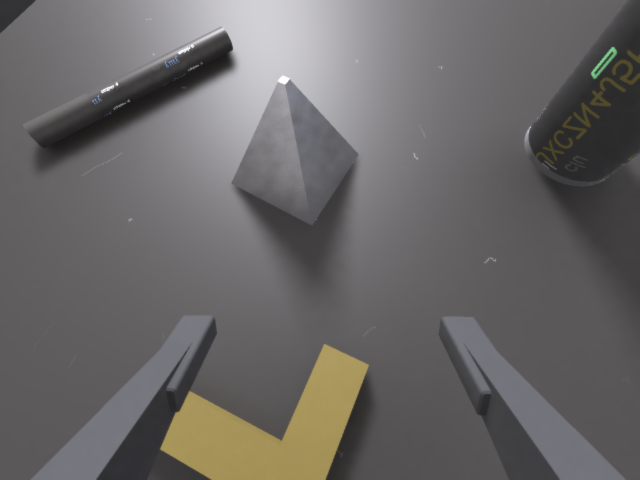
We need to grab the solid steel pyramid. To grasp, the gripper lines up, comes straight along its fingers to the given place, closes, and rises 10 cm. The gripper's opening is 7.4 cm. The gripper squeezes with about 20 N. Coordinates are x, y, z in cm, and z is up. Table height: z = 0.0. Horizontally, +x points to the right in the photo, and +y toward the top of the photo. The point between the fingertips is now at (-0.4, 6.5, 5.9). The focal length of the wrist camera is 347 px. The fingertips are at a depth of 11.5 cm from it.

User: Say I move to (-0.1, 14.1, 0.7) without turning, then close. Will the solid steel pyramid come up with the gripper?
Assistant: No.

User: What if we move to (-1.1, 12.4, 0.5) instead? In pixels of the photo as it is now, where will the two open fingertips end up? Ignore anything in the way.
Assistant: (246, 232) and (382, 232)

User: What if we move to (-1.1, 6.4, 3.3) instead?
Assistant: (217, 338) and (401, 339)

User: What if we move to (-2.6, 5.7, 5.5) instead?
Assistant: (151, 351) and (371, 353)

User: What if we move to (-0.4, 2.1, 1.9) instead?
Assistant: (232, 457) and (424, 459)

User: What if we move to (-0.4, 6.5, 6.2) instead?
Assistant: (214, 323) and (441, 324)

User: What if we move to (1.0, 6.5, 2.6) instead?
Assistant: (271, 339) and (448, 340)

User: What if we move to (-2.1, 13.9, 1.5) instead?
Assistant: (225, 199) and (363, 199)

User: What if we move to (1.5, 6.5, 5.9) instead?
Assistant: (273, 324) and (497, 325)
